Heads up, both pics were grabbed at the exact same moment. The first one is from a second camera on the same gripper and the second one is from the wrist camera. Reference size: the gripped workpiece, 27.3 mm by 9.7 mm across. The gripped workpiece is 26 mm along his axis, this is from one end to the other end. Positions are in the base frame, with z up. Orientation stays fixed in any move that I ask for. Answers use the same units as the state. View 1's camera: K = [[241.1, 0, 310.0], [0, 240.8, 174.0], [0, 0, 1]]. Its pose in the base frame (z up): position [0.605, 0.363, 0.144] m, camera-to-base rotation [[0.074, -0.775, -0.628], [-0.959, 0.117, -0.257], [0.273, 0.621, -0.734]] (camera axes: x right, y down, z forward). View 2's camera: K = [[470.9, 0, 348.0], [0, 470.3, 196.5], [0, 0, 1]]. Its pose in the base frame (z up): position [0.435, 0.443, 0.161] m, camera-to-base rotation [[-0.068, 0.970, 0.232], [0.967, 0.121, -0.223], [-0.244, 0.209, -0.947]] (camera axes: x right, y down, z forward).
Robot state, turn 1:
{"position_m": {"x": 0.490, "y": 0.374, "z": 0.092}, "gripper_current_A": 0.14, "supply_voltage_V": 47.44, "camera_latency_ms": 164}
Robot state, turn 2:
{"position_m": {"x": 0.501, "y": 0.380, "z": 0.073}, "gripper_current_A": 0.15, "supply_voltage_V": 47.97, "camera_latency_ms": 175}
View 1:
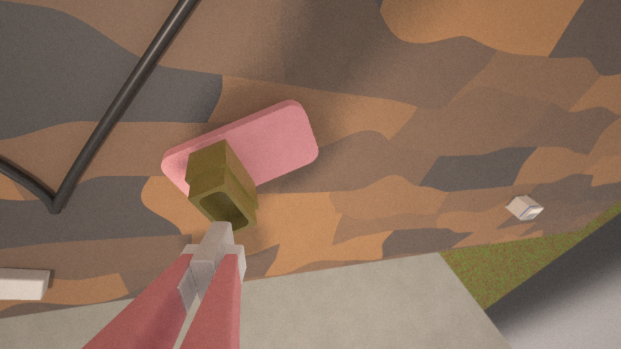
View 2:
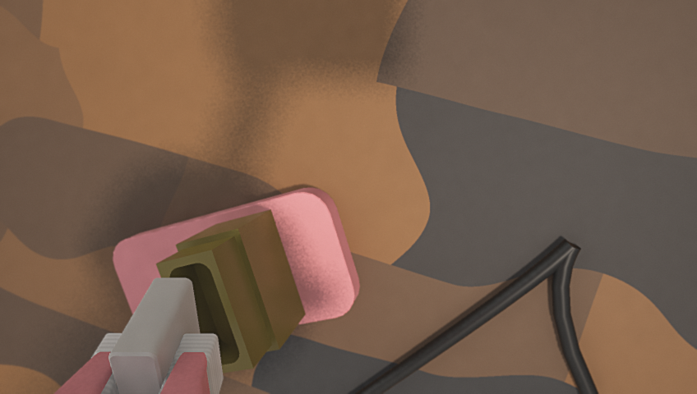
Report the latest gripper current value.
0.15 A

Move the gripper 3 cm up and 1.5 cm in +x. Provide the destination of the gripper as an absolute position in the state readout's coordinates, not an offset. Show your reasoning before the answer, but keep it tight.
Now at {"x": 0.501, "y": 0.380, "z": 0.073}
Move by {"x": 0.015, "y": 0.000, "z": 0.030}
x: 0.501 + 0.015 = 0.516
y: 0.380 + 0.000 = 0.380
z: 0.073 + 0.030 = 0.103
=> {"x": 0.516, "y": 0.380, "z": 0.103}
